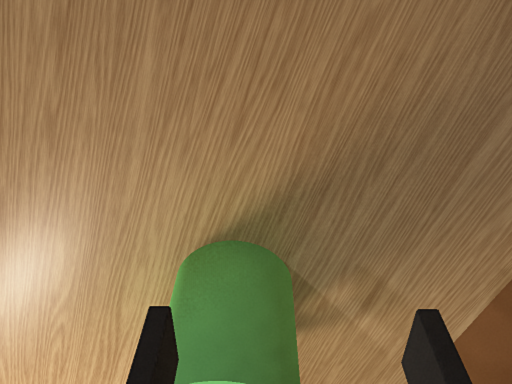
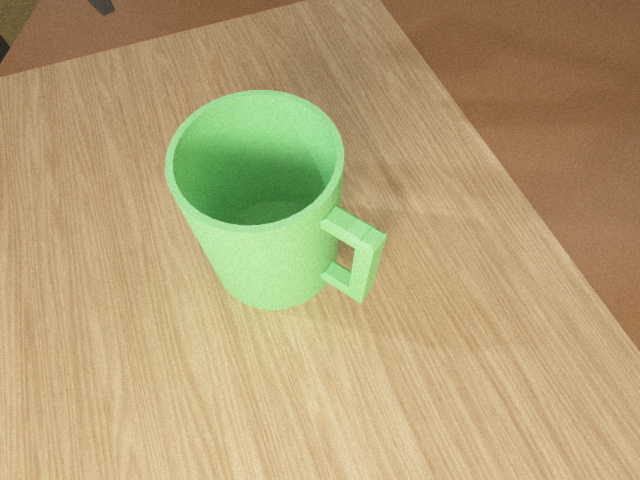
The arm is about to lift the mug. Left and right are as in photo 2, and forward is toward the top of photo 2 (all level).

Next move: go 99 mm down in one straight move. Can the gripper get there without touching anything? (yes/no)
yes
